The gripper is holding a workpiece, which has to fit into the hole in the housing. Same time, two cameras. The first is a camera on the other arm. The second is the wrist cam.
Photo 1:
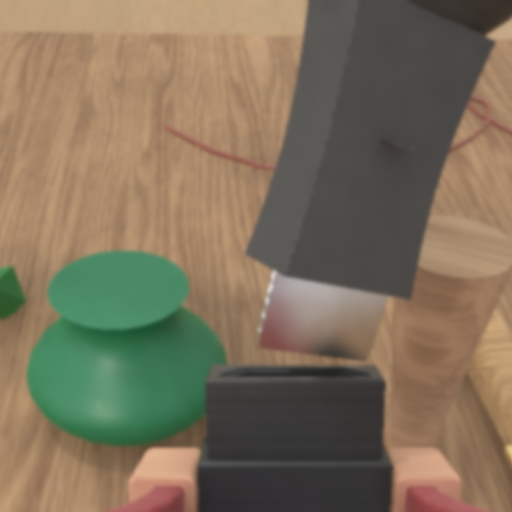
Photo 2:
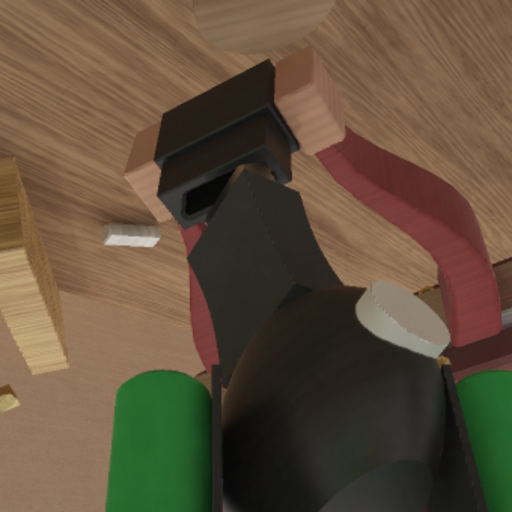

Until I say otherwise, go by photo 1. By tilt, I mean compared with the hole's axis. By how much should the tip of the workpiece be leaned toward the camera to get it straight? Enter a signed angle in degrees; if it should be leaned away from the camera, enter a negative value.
2°
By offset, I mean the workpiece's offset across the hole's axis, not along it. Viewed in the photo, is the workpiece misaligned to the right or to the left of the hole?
Right
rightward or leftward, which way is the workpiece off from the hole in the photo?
rightward
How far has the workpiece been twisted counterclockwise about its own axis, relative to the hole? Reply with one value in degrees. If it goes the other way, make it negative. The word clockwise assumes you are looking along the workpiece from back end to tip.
+27
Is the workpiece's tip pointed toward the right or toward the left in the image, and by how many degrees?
Toward the left, 15°
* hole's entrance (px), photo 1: [294, 371]
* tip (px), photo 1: [307, 350]
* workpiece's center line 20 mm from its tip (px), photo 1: [344, 218]
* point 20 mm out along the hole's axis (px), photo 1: [295, 237]
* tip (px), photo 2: [230, 195]
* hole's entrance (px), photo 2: [223, 189]
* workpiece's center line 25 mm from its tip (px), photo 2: [259, 267]
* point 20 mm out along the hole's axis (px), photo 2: [218, 252]
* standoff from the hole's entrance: 3.3 mm
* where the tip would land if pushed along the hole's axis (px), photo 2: [231, 186]
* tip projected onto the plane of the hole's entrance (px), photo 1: [307, 371]
